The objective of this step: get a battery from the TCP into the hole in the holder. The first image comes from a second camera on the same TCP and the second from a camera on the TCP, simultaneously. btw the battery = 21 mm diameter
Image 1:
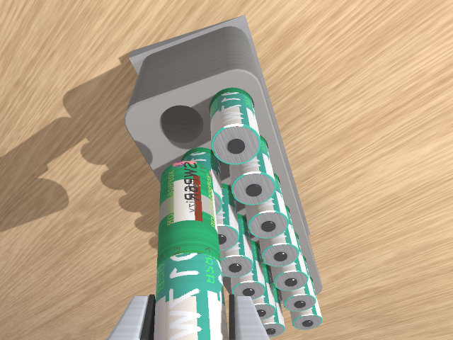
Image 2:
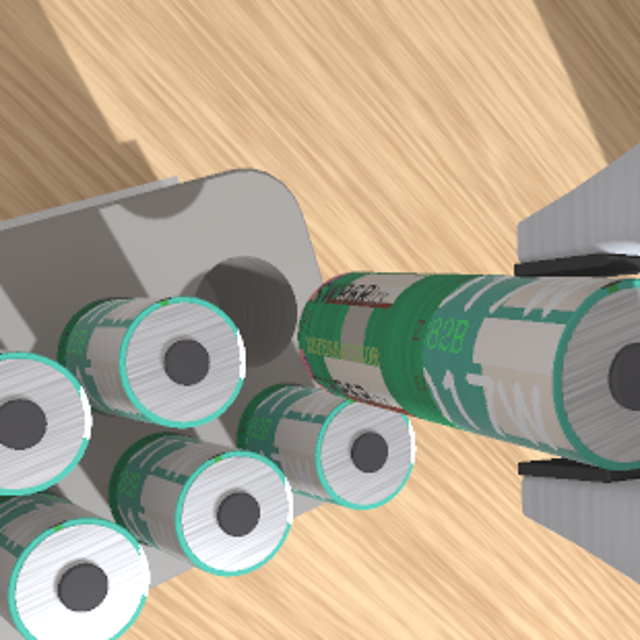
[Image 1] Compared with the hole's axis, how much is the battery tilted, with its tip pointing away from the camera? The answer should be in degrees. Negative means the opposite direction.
-5
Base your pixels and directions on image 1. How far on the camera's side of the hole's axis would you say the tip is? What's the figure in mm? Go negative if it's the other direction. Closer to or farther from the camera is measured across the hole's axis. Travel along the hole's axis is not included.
0.6
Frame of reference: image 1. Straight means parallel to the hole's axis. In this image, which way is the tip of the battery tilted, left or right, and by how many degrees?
Left, 4 degrees
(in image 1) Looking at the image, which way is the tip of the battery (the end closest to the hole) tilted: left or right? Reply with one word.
left
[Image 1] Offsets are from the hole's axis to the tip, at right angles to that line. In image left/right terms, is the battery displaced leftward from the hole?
No
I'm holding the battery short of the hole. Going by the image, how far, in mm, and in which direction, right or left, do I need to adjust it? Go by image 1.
4.2 mm, left
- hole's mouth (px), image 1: (181, 124)
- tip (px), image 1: (186, 179)
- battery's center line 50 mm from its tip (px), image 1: (190, 294)
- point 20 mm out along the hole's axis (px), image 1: (179, 148)
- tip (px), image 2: (356, 335)
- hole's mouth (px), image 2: (247, 312)
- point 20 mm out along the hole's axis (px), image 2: (294, 311)
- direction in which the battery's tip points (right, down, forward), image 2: [-0.52, -0.11, 0.85]
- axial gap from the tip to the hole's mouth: 42.1 mm
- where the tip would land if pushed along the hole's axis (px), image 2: (247, 333)
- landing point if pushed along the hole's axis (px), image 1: (190, 124)
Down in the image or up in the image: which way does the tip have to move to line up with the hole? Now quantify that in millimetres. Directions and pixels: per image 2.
up, 4.2 mm
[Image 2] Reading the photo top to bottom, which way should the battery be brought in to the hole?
Toward the top
